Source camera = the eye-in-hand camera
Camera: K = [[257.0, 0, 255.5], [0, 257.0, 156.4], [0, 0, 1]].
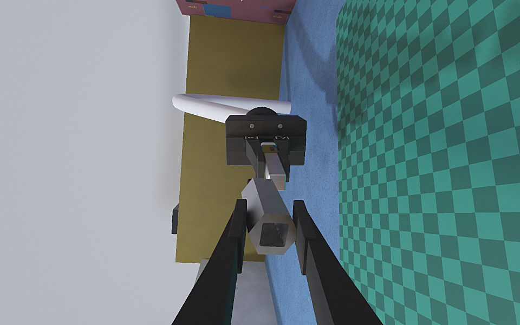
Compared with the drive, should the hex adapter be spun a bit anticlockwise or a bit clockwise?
anticlockwise

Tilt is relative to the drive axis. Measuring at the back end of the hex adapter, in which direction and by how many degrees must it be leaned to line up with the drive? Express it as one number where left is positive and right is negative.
+6°

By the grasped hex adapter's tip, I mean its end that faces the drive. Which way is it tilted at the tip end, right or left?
left

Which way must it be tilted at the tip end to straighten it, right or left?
right

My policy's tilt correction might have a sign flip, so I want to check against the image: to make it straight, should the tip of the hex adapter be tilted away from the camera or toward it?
The tip should be tilted away from the camera.

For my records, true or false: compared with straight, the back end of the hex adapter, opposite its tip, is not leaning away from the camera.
False

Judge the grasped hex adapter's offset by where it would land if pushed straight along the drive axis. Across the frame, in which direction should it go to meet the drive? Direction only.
right
